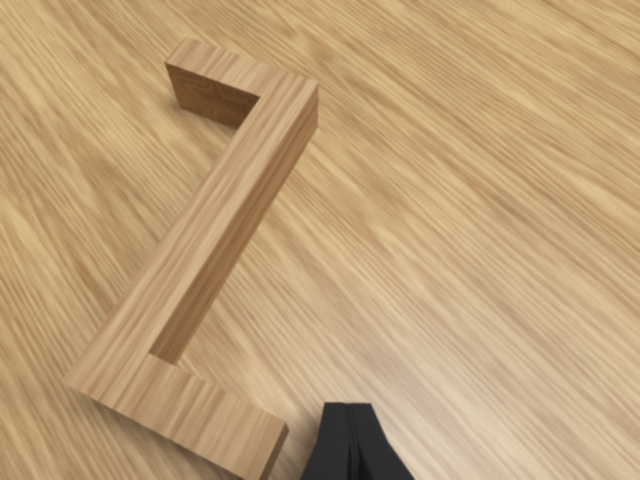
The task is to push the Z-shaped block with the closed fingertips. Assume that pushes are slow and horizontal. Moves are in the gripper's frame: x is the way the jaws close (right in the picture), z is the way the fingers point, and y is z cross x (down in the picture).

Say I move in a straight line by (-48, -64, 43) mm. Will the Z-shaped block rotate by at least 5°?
No.

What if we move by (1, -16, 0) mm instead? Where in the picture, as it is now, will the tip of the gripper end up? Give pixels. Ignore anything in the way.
(353, 387)

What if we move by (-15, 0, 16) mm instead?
(297, 411)
